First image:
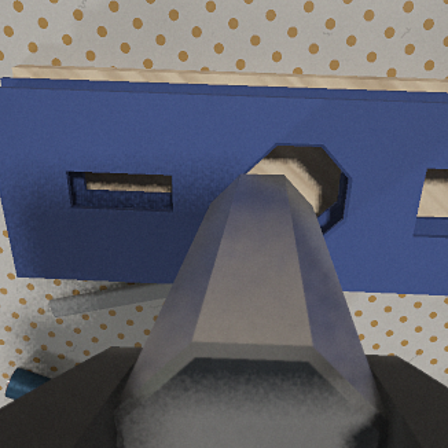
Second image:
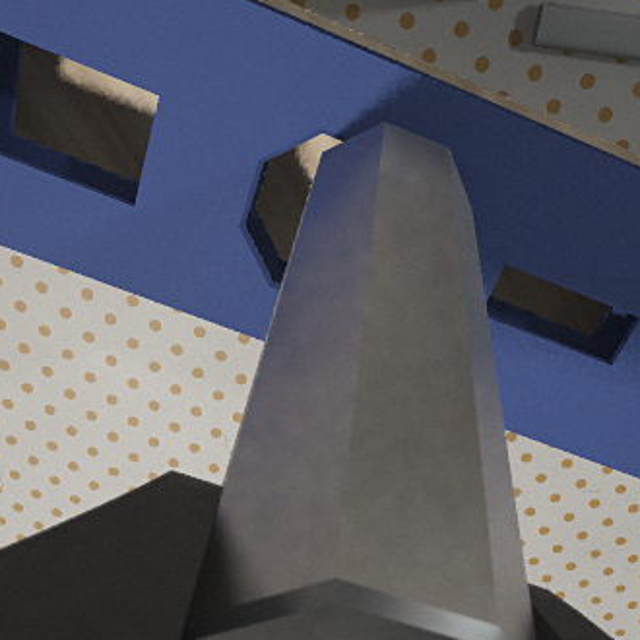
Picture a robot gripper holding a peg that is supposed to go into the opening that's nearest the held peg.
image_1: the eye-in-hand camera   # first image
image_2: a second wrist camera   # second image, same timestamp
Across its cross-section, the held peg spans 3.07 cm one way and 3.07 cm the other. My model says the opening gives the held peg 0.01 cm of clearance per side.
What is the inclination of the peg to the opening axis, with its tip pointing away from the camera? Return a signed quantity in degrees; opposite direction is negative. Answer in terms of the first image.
8
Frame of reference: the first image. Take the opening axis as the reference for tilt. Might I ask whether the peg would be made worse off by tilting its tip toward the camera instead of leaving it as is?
No
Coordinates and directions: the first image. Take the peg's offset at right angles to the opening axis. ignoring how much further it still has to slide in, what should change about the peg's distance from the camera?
make it closer
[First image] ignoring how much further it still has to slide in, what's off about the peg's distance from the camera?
it's too far
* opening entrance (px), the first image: x=295, y=198
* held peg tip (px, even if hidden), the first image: x=260, y=224
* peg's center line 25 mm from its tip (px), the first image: x=259, y=247
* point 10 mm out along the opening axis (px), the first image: x=296, y=210
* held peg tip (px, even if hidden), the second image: x=386, y=210
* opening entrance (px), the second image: x=325, y=224
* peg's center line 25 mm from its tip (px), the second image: x=382, y=263
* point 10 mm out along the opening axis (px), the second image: x=323, y=236
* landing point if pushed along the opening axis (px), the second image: x=386, y=206
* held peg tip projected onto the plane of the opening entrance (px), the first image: x=260, y=221
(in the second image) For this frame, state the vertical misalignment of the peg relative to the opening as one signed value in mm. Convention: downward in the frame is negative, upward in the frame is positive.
+3.6 mm
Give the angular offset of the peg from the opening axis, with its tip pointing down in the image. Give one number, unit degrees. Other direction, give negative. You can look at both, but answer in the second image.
-8
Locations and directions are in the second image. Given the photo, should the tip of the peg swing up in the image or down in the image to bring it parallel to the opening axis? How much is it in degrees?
8 degrees down
